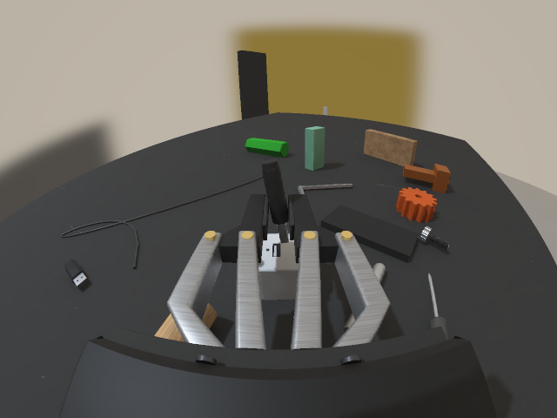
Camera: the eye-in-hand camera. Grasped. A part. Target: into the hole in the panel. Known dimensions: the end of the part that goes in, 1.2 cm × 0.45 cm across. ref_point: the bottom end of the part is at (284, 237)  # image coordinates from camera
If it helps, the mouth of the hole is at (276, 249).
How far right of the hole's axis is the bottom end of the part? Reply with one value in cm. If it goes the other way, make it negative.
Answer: 0.5

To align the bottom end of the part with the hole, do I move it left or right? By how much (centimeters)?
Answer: Left, 0.5 cm
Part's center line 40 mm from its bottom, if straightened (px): (282, 170)
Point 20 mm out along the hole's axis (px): (274, 221)

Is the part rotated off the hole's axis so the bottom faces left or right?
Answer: Right

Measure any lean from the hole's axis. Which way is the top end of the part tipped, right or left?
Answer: It's tipped left.

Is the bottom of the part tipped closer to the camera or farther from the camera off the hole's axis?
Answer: Closer

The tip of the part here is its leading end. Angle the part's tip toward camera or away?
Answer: away
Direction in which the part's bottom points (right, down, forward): [0.18, 0.92, 0.36]
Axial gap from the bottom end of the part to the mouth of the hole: 0.9 cm
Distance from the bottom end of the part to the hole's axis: 0.5 cm
